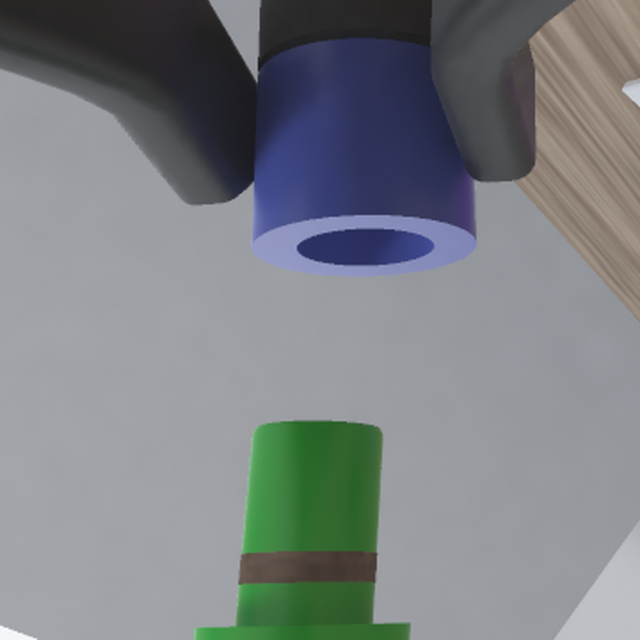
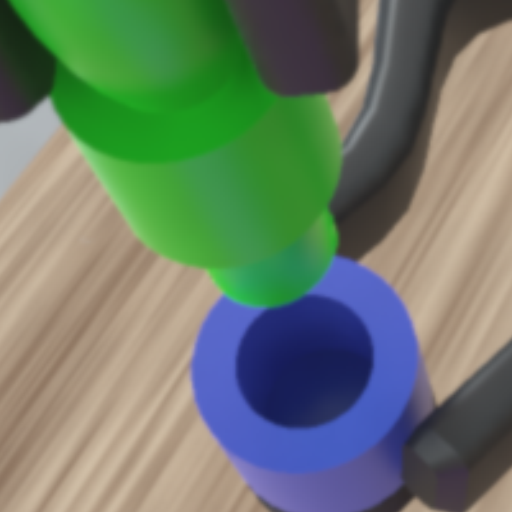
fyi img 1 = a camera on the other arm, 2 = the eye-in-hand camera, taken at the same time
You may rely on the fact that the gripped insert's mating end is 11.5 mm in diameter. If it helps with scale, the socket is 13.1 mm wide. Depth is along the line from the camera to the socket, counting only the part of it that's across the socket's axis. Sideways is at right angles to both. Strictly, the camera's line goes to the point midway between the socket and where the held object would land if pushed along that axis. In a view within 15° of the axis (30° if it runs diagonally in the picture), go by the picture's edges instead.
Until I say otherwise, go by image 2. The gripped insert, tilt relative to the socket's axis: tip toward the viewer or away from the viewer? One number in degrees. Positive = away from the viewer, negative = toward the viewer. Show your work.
Tip at [272, 247]
30 mm back along its center line: [187, 82]
If it were straight, that would be at [204, 97]
The difference has a component of 20.4 px away from the viewer
At about 12.05 px/mm, that's 20.4 / 12.05 = 1.7 mm
Its back end leans asin(1.7 / 30) = 3° that way, so its tip points toward the viewer
Final answer: -3
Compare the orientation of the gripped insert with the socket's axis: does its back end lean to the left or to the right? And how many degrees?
Left, 1°
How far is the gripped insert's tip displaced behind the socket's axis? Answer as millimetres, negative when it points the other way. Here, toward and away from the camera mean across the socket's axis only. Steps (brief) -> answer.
Image 2: tip at [272, 247], socket at [304, 360]
Image 1: tip at [319, 428], socket at [366, 248]
Let g be the gap along the axis, d the offset away from image 2's camera, and s the offset to the right in image 2
s ≈ 1.6 mm
In image 2 it looks 10.0 mm out along the axis: 0.34 g + 0.94 d - 0.01 s = 10.0
In image 1 it looks 16.3 mm out along the axis: 0.96 g - 0.03 d - 0.28 s = 16.3
Solving: g = 17.6 mm, d = 4.3 mm
Final answer: 4.3
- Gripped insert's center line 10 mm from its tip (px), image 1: [310, 544]
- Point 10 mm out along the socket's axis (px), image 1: [366, 349]
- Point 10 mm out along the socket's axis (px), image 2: [288, 326]
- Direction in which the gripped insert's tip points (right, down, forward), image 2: [0.05, 0.51, 0.86]
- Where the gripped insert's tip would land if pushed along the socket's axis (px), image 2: [302, 314]
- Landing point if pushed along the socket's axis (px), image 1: [321, 243]
